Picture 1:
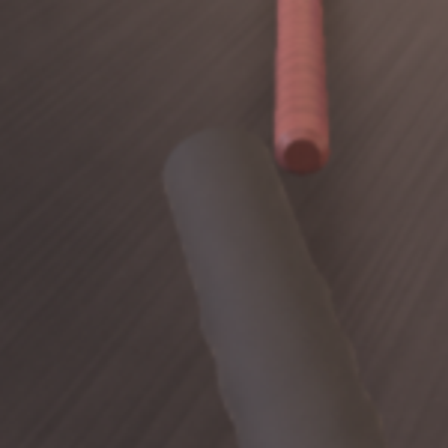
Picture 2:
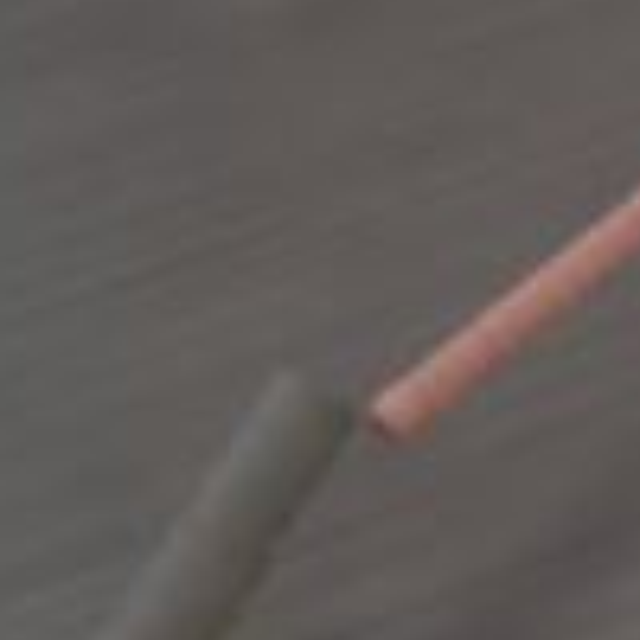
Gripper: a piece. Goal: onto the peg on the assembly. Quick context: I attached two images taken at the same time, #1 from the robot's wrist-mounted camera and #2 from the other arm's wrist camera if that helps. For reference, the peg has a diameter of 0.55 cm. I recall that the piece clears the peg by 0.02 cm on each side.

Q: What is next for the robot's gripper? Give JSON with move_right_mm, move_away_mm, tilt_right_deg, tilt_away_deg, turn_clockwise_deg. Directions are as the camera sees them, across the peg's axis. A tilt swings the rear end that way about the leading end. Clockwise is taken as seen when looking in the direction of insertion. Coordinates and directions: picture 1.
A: {"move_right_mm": 8.2, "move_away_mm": -1.0, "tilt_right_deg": -15, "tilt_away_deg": -11, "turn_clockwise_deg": 0}
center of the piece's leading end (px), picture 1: (216, 168)
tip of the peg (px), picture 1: (302, 155)
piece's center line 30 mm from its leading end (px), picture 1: (293, 390)
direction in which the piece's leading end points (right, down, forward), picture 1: [-0.34, -0.61, 0.71]
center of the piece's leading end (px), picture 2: (319, 397)
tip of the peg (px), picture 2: (381, 429)
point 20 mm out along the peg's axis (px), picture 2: (246, 537)
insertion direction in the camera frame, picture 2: [0.68, -0.58, 0.46]
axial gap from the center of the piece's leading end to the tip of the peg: 1.7 mm
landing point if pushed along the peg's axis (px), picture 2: (330, 388)
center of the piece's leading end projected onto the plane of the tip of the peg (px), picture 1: (217, 160)

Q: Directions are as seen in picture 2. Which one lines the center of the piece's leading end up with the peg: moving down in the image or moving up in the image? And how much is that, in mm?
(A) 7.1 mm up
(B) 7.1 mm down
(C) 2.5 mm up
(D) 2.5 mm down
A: B

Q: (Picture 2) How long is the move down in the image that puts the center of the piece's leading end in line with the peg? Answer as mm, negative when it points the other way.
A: 7.1

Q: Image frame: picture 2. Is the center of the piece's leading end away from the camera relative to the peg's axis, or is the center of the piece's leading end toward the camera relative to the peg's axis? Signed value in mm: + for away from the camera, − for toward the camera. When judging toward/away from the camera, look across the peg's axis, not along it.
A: 4.2

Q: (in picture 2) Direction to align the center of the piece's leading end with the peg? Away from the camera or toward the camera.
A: toward
